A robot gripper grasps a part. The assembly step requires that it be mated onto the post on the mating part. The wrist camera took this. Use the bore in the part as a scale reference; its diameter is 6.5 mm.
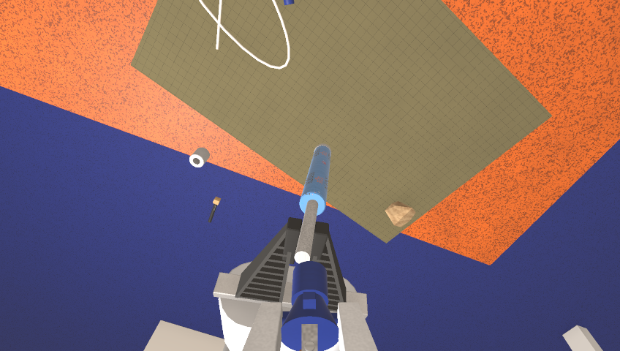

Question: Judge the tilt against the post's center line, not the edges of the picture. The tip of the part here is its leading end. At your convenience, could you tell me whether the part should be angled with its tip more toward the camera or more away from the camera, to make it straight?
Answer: Away
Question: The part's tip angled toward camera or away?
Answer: toward
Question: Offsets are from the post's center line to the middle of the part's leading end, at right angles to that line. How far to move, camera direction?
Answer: 1.6 mm away from the camera.
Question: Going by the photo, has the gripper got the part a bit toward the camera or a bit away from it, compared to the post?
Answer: A bit toward the camera, 1.6 mm.
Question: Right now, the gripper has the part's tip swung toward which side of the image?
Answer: Left
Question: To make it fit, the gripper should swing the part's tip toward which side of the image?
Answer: Right
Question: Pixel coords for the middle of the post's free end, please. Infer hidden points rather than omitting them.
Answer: (302, 258)
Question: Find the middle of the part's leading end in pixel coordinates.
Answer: (309, 272)
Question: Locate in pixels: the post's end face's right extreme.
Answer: (309, 259)
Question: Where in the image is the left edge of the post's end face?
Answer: (294, 256)
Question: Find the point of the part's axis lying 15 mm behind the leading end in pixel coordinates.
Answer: (309, 311)
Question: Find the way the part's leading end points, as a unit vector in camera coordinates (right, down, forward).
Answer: [0.00, -0.51, 0.86]
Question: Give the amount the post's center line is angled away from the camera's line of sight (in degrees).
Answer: 36
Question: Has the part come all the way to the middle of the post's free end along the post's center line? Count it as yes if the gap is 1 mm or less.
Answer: No
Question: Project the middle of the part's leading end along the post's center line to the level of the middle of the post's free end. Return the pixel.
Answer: (312, 256)
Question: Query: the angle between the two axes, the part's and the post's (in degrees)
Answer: 12
